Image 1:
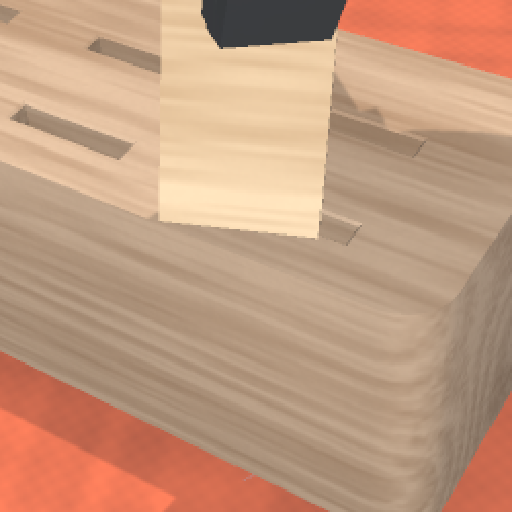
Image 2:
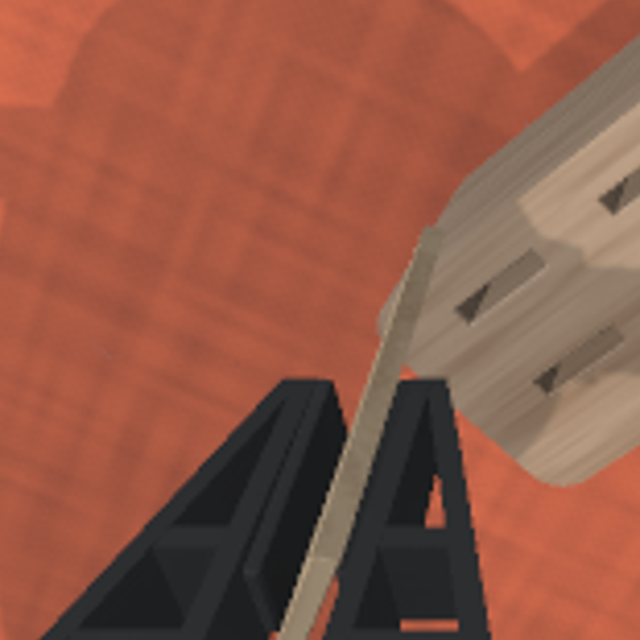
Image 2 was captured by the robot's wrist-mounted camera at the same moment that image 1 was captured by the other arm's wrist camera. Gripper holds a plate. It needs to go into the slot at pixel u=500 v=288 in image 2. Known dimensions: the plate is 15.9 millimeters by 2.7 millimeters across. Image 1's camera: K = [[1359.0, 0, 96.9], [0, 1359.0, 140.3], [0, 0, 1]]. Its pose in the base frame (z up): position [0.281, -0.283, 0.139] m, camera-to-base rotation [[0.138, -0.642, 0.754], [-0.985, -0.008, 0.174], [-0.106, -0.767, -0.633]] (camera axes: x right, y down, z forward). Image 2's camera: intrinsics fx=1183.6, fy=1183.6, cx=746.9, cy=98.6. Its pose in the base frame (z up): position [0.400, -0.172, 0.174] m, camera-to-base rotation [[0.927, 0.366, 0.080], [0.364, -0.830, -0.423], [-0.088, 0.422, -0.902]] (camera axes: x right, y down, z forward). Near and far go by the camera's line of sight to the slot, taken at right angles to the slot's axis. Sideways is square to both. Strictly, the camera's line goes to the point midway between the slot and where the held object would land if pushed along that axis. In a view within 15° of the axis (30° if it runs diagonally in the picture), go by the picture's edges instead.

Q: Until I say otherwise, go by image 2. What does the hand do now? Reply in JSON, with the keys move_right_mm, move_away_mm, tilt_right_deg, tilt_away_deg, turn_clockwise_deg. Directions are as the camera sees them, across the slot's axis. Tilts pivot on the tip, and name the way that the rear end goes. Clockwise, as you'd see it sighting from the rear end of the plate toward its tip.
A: {"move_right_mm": 11.0, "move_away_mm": 2.6, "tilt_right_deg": -9, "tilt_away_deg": -3, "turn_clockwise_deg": 24}
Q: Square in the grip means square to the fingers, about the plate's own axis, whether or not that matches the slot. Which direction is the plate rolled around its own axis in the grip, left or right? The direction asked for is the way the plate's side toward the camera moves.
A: Right
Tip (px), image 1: (239,223)
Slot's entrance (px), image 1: (284,208)
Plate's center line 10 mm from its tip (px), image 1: (243,138)
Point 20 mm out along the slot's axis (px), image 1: (281,60)
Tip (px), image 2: (418,270)
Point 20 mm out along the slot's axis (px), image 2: (457,378)
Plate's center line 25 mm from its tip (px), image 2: (371,411)
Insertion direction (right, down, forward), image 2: [0.09, -0.42, 0.90]
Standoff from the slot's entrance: 7.7 mm
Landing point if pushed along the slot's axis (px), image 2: (437,239)
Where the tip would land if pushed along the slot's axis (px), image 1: (242,277)
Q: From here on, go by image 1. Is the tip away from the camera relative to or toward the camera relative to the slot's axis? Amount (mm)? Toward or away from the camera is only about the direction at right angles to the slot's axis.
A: 10.2 mm toward
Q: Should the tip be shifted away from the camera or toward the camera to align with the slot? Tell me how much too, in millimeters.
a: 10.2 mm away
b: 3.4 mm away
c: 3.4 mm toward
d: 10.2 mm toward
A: a
